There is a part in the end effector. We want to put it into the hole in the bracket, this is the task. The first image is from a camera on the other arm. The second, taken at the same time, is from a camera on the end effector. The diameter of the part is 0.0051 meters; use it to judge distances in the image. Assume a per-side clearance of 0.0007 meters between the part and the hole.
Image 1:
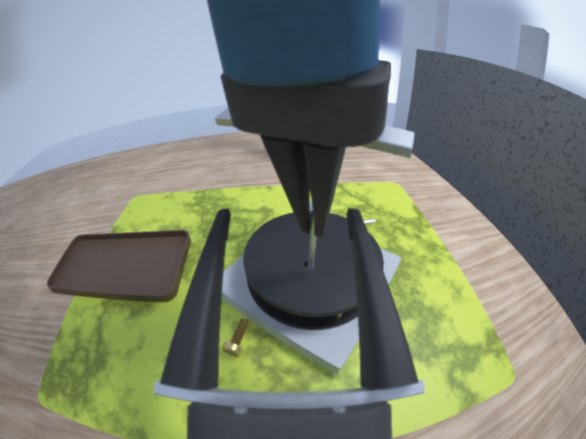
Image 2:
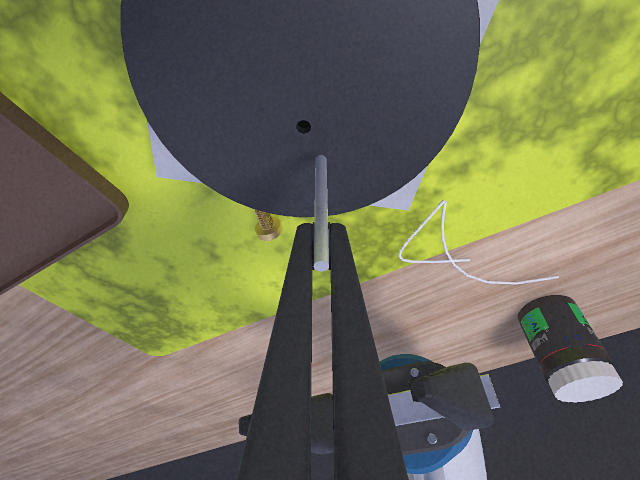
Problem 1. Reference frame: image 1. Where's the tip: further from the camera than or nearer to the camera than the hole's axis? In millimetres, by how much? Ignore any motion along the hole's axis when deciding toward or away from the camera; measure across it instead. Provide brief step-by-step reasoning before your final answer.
Image 1: tip at (310, 268), hole at (307, 264)
Image 2: tip at (320, 159), hole at (303, 127)
Let g be the gap along the axis, d the offset away from image 1's camera, and s the offset to the right in image 1
s ≈ 3.4 mm
In image 1 it looks -3.8 mm out along the axis: 0.67 g + 0.74 d - 0.01 s = -3.8
In image 2 it looks 13.5 mm out along the axis: 0.45 g - 0.8 d - 0.39 s = 13.5
Solving: g = 9.2 mm, d = -13.4 mm
So: Nearer, 13.4 mm
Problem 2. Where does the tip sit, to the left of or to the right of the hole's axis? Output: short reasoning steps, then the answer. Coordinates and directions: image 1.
Tip at (310, 268), hole at (307, 264)
Gap along the axis ≈ 9.1 mm
Pushed straight in, it lands at (310, 274)
Its miss has a component of 3.6 px to the right
Scale that way ≈ 1.06 px/mm
Offset = 3.6 / 1.06 = 3.4 mm
So: Right
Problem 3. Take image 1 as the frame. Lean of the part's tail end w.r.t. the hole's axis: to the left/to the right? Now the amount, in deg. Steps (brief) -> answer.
Tip at (310, 268)
30 mm back along its center line: (312, 244)
If it were straight, that would be at (312, 244)
The difference has a component of 0.0 px to the left
At about 1.22 px/mm, that's 0.0 / 1.22 = 0.0 mm
Its tail end leans asin(0.0 / 30) = 0° that way
So: 0°
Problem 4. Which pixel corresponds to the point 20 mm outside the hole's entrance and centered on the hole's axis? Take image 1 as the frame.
(308, 249)
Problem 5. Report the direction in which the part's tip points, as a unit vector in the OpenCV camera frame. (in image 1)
[0.01, 0.79, 0.62]
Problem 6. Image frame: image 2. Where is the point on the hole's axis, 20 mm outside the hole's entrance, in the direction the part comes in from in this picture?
(302, 150)
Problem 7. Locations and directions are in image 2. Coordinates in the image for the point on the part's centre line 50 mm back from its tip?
(321, 234)
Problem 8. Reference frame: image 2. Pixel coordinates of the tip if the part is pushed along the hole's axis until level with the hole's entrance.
(320, 149)
